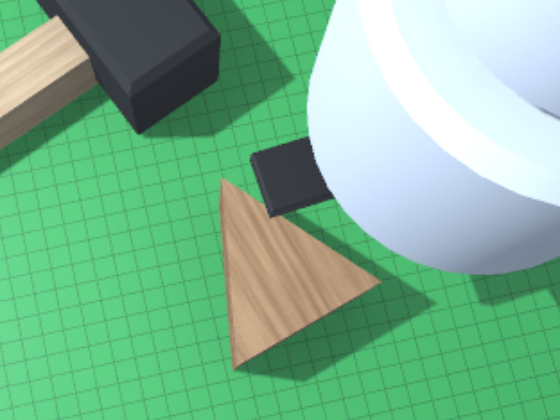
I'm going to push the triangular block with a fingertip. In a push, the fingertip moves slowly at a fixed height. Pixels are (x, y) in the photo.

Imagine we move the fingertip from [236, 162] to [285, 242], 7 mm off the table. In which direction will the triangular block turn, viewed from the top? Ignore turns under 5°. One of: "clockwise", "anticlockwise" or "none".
none
